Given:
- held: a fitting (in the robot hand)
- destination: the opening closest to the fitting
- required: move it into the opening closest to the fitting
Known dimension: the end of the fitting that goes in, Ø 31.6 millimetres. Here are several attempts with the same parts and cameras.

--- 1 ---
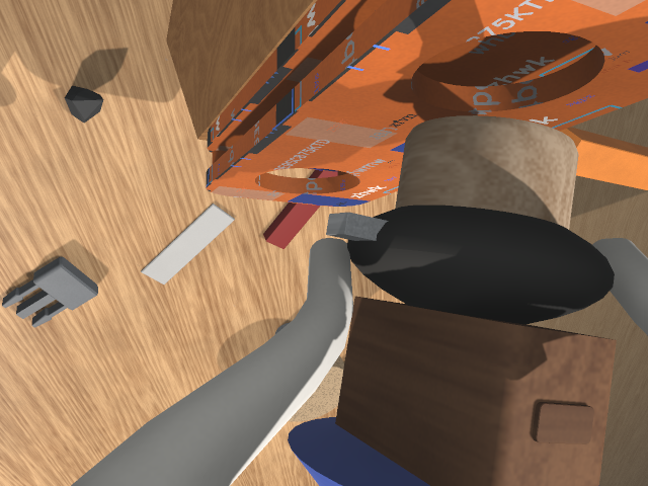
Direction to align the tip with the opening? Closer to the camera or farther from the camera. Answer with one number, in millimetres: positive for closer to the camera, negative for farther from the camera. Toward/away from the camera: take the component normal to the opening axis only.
7.5
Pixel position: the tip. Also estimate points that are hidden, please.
[489, 142]

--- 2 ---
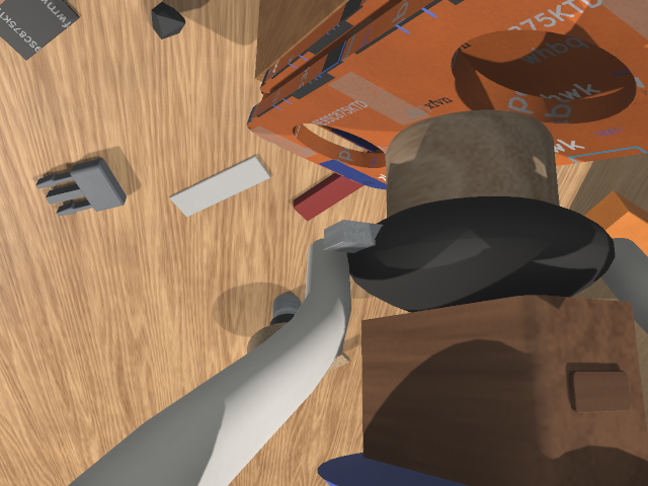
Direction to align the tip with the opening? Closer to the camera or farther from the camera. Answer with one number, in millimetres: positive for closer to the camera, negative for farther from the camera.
6.6
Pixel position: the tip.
[466, 144]
